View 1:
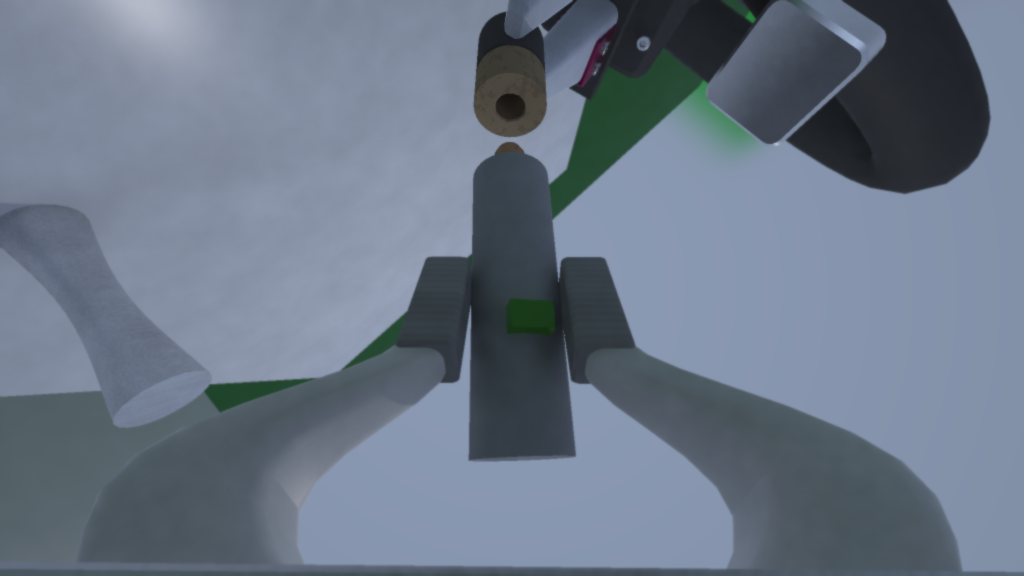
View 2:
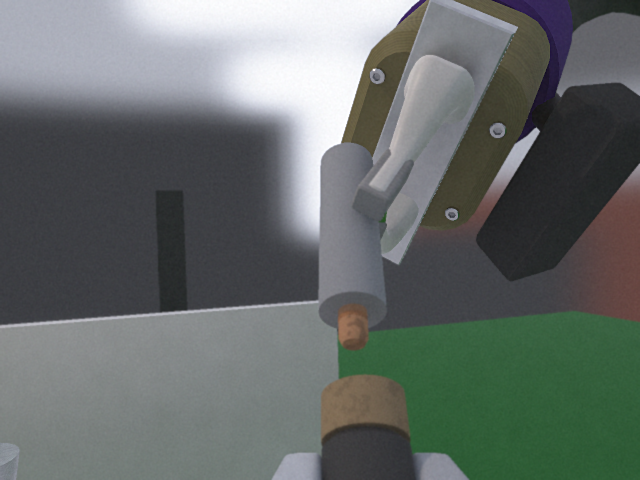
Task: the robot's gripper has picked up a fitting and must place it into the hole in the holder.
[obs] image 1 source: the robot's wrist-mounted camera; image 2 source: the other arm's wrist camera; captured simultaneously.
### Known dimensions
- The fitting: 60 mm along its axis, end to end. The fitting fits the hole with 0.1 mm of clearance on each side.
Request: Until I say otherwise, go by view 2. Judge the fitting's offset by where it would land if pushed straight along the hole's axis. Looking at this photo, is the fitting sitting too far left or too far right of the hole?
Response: It's sitting too far left.
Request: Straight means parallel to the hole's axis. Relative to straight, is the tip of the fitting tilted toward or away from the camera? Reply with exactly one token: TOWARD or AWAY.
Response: AWAY
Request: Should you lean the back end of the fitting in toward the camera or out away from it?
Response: away
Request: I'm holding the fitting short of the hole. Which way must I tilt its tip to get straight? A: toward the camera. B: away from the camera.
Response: A
